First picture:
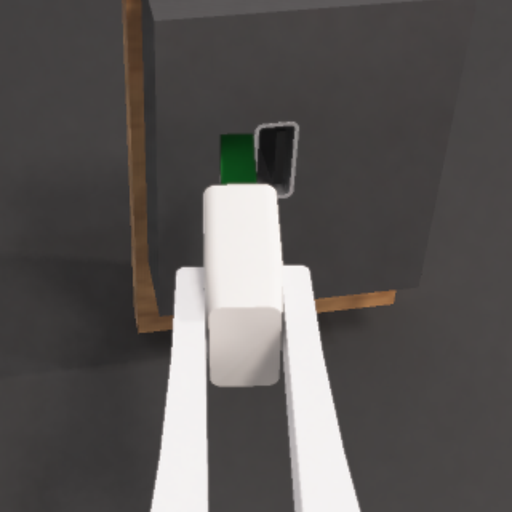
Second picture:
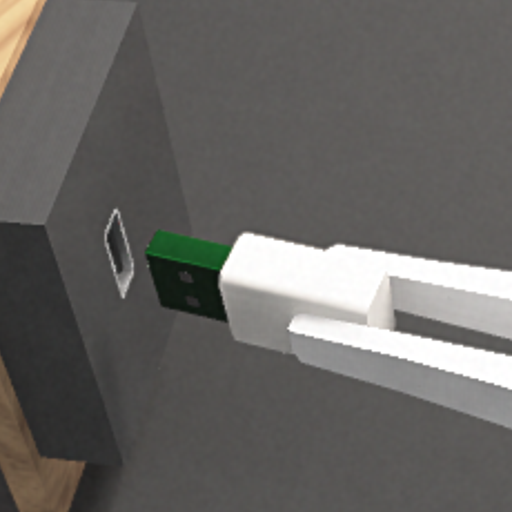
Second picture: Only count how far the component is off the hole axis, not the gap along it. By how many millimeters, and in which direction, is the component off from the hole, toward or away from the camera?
10.1 mm toward the camera
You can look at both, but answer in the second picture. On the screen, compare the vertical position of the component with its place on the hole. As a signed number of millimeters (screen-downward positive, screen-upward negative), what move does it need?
-1.5 mm
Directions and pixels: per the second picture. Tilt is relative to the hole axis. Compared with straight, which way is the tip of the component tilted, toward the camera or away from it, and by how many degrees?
Away from the camera, 6°
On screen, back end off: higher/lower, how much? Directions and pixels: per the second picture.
Lower, 7°
